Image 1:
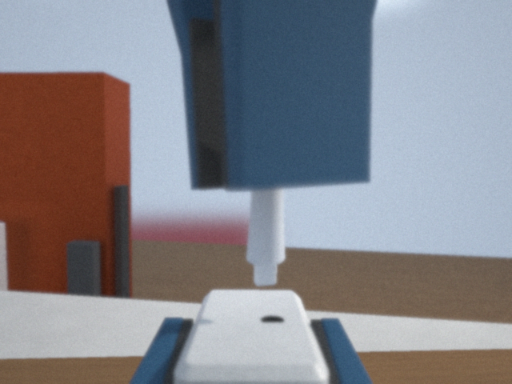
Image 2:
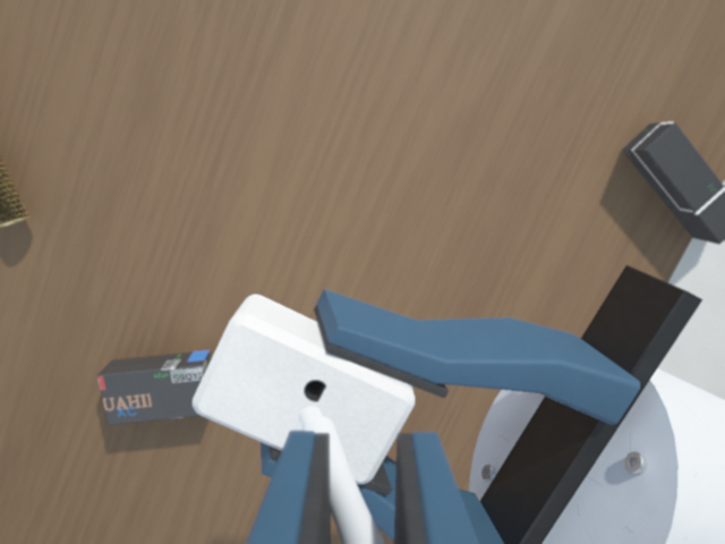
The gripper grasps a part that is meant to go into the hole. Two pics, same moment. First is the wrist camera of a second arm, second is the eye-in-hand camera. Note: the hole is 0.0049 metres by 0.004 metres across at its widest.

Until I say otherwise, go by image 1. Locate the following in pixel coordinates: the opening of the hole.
(272, 319)
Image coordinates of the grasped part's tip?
(265, 281)
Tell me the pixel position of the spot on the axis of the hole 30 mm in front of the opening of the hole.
(274, 170)
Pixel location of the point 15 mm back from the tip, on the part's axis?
(266, 214)
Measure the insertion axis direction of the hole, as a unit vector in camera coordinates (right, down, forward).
[-0.01, 1.00, 0.04]
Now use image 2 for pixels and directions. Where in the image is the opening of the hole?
(315, 390)
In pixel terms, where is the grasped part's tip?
(309, 415)
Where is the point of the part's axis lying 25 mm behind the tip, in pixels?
(352, 518)
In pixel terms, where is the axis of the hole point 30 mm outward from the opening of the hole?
(302, 480)
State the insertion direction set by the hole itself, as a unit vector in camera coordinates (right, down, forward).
[-0.02, -0.22, 0.98]
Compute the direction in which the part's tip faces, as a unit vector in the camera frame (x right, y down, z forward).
[-0.33, -0.36, 0.87]
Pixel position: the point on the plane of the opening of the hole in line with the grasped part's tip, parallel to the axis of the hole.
(312, 397)
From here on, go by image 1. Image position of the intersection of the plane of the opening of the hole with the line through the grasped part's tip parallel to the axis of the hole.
(264, 319)
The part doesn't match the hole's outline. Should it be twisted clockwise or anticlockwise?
clockwise
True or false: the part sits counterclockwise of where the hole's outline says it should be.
True.
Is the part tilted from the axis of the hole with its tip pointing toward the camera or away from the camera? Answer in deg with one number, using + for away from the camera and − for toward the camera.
+21
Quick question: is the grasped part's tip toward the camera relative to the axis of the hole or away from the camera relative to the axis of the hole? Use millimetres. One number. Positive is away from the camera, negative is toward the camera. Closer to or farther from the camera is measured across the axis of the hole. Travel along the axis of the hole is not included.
0
